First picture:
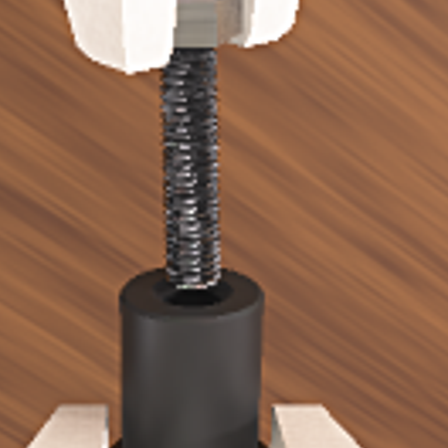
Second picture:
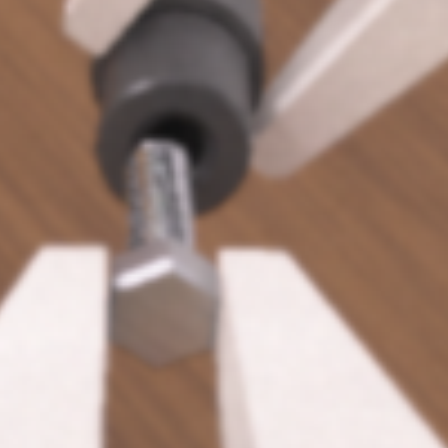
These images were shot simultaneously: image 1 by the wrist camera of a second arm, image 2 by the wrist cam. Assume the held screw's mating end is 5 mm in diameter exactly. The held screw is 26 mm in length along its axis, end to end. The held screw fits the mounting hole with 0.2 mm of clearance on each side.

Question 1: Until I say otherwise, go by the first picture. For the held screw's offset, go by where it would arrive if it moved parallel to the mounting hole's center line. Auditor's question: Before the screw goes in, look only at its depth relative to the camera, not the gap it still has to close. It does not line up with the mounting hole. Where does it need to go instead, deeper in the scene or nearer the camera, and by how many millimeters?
Nearer the camera, 2 mm
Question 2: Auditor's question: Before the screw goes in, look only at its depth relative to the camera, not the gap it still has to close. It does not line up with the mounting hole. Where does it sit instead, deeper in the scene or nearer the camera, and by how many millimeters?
Deeper in the scene, 2 mm
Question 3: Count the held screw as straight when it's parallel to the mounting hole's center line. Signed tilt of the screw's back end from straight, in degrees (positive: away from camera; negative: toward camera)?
-1.5°
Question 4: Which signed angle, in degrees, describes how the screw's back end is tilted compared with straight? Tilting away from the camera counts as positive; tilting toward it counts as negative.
-1.5°
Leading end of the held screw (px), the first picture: [193, 279]
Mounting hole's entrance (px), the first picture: [192, 290]
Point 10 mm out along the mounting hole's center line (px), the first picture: [193, 182]
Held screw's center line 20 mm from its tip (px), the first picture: [188, 58]
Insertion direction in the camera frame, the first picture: [0.00, 0.88, 0.47]
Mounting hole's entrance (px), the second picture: [173, 152]
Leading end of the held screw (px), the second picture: [158, 168]
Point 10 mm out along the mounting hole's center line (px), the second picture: [170, 203]
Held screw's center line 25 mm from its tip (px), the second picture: [162, 313]
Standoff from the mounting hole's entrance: 0 mm
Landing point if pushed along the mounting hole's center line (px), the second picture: [158, 167]
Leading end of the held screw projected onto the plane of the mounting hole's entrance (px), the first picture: [193, 282]
